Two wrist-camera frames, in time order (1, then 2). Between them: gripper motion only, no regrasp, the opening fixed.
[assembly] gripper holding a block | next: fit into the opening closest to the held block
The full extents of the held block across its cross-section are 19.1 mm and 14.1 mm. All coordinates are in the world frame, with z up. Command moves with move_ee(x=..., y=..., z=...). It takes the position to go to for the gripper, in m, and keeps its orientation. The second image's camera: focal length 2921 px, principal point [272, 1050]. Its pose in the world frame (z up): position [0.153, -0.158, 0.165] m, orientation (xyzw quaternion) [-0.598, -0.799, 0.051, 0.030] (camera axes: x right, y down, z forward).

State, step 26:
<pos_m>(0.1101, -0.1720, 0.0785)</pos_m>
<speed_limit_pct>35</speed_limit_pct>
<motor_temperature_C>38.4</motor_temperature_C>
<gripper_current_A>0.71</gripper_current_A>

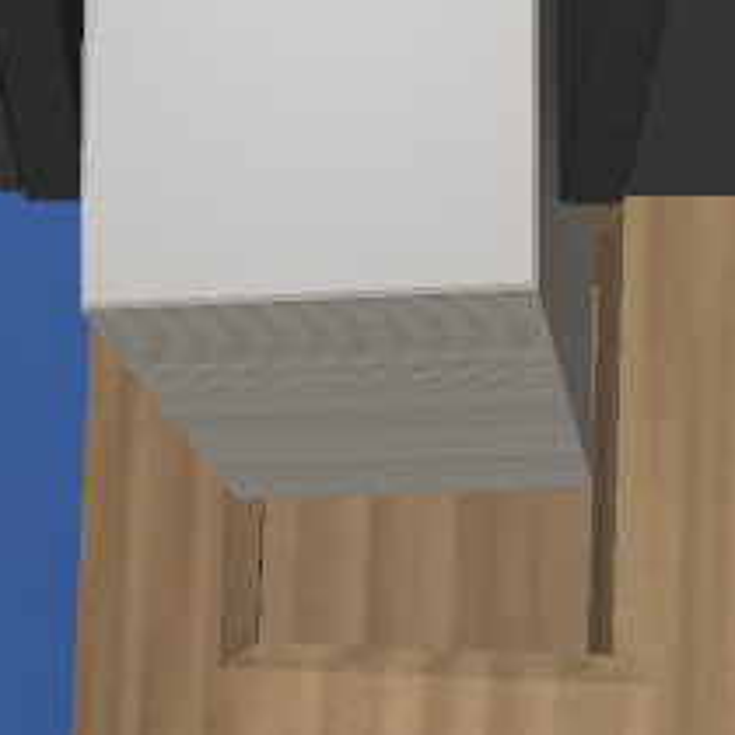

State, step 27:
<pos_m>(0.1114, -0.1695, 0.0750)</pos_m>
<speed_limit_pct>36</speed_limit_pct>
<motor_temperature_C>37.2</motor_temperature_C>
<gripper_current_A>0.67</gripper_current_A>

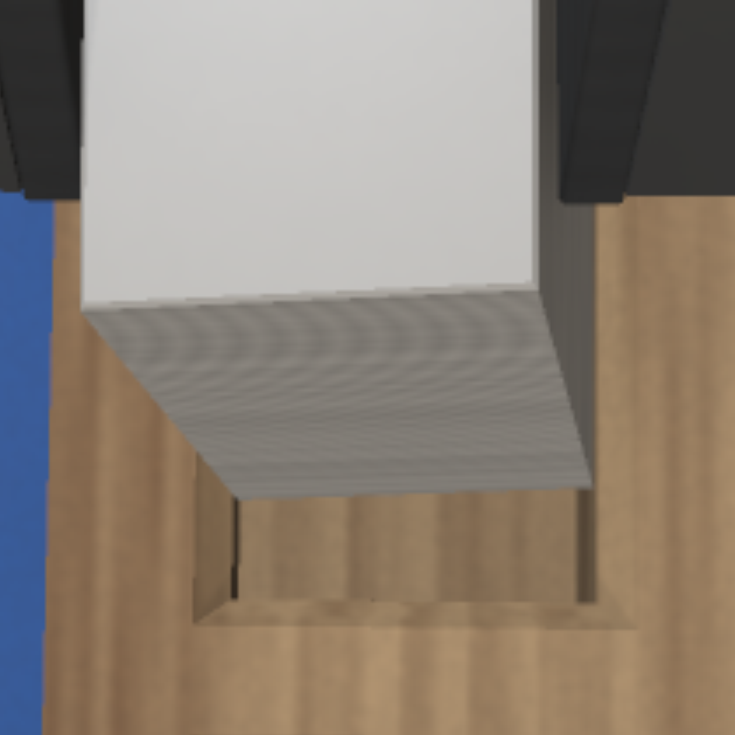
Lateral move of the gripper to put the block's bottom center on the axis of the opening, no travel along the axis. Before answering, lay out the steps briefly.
Now at (0.1114, -0.1695, 0.0750)
Move by (-0.0006, 0.0004, 0.0000)
x: 0.1114 - 0.0006 = 0.1108
y: -0.1695 + 0.0004 = -0.1691
z: 0.0750 + 0.0000 = 0.0750
Final answer: move_ee(x=0.1108, y=-0.1691, z=0.0750)

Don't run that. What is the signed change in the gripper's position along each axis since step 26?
(0.0013, 0.0025, -0.0035)

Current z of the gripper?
0.0750
